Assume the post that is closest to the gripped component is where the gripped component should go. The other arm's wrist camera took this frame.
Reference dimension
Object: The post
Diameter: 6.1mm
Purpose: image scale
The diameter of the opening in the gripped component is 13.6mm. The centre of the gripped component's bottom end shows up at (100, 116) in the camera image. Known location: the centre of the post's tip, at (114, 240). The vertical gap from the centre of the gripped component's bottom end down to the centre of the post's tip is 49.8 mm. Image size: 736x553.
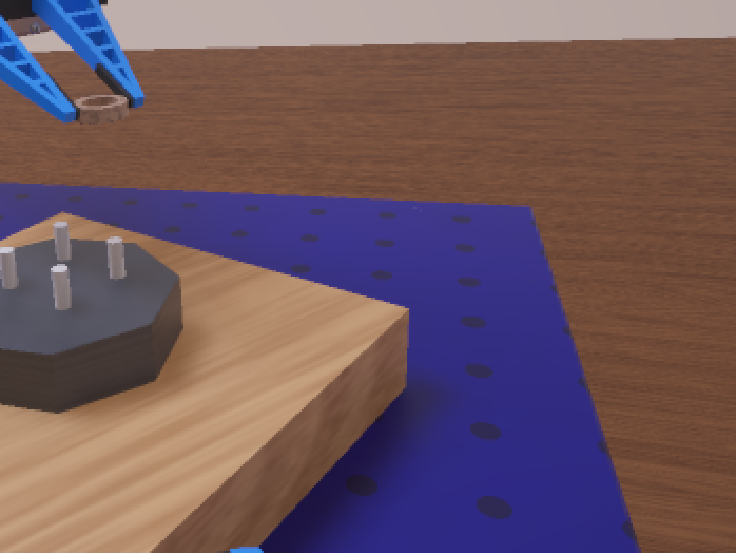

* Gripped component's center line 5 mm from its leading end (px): (99, 103)
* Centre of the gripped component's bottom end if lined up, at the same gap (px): (103, 115)
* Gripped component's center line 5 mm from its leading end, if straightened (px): (99, 103)
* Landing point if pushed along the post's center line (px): (111, 240)
